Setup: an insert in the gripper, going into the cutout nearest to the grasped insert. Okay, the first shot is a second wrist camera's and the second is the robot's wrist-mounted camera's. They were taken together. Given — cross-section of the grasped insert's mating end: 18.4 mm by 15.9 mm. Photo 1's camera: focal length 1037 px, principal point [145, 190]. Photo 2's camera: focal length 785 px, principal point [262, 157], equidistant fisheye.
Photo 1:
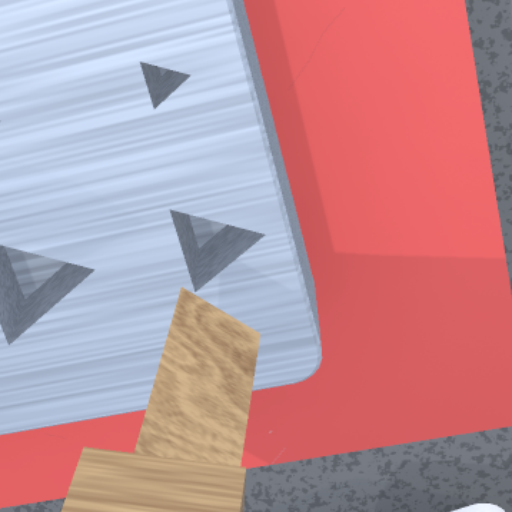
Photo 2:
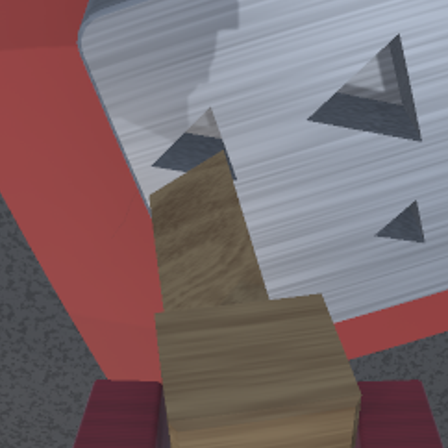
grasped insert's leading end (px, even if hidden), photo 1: [207, 325]
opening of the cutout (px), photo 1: [210, 246]
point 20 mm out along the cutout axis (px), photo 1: [206, 295]
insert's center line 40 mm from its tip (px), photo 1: [176, 462]
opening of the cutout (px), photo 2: [199, 151]
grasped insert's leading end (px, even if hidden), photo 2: [199, 188]
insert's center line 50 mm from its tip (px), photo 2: [237, 352]
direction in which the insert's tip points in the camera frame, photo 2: [-0.19, -0.49, 0.85]
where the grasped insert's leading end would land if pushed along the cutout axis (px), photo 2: [196, 133]
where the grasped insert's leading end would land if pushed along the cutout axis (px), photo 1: [211, 265]

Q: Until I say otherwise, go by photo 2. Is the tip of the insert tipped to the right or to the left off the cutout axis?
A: left

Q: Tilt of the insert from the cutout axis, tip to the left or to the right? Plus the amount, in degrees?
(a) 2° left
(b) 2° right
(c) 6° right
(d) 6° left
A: d

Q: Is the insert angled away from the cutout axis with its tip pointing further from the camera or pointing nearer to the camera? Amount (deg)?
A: further, 1°

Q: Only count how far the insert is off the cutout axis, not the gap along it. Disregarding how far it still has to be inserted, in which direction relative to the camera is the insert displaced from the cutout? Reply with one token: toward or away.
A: toward

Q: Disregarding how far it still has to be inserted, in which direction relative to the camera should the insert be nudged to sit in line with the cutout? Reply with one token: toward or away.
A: away

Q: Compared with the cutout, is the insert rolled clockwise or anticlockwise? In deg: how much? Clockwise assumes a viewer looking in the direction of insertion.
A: clockwise, 16°

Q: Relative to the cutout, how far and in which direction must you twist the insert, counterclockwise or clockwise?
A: Twist it 16° counterclockwise.

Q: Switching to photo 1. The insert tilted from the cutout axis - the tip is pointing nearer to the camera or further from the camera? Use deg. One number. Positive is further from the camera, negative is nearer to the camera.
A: -1
